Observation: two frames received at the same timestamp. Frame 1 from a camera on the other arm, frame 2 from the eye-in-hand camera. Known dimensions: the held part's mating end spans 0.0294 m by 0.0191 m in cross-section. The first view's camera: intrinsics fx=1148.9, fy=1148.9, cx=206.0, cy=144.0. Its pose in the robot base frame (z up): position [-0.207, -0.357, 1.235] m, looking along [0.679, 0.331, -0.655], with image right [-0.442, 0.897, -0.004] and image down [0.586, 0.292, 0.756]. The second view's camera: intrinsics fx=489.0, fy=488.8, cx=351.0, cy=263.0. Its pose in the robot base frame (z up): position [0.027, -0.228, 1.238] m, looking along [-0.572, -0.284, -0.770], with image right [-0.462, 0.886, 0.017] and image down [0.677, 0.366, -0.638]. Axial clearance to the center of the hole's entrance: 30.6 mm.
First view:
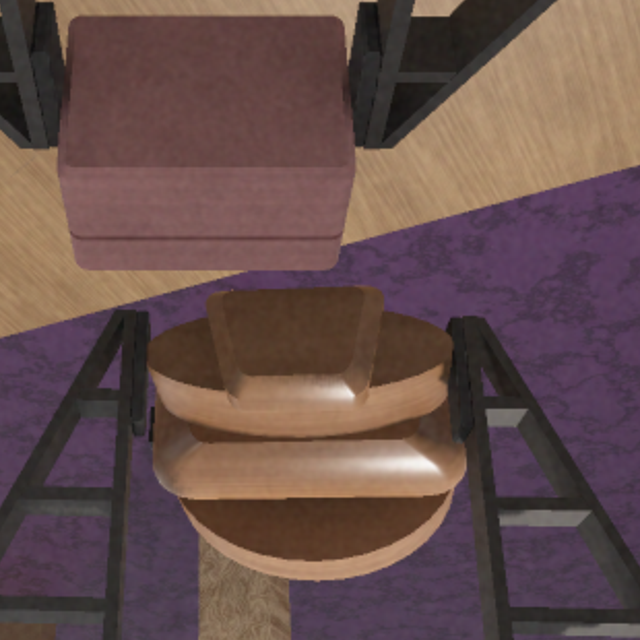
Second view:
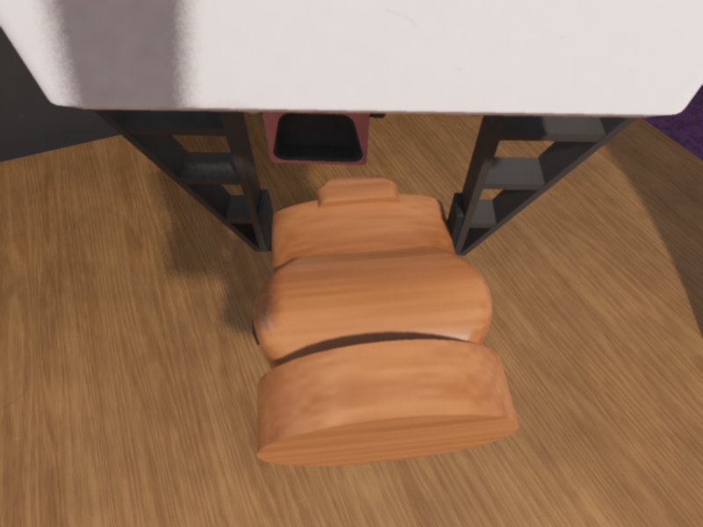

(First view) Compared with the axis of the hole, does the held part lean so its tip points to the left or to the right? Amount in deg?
7 deg left

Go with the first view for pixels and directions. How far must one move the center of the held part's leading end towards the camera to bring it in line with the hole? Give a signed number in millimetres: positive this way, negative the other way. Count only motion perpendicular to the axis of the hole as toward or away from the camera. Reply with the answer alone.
-6.2

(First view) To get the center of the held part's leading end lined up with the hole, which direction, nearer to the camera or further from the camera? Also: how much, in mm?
6.2 mm further
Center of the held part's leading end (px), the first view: (293, 330)
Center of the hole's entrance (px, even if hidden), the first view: (206, 190)
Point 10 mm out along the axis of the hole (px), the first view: (206, 225)
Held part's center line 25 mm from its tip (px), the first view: (301, 389)
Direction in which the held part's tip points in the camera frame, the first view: [-0.12, -0.55, -0.83]
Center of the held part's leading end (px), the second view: (355, 193)
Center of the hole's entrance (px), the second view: (317, 138)
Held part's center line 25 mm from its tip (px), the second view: (364, 263)
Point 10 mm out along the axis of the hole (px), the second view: (315, 159)
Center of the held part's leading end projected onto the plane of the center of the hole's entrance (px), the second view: (357, 123)
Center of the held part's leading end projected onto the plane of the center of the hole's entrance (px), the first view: (307, 236)

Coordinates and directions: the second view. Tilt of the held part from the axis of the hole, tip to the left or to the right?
Left

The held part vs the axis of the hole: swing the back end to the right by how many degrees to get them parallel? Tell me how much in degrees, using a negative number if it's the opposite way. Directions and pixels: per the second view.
-7
